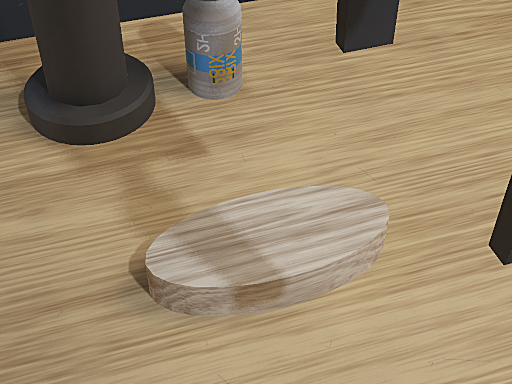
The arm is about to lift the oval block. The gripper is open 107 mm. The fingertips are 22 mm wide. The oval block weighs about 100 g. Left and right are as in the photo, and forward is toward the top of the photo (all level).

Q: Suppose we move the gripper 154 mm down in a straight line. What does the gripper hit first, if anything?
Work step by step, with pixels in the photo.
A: Path of the gripper's tip: [433, 128] to [381, 373]
Height above the table: 158 mm to 4 mm
After 135 mm, a finger hits the oval block at [354, 251].
Answer: The oval block
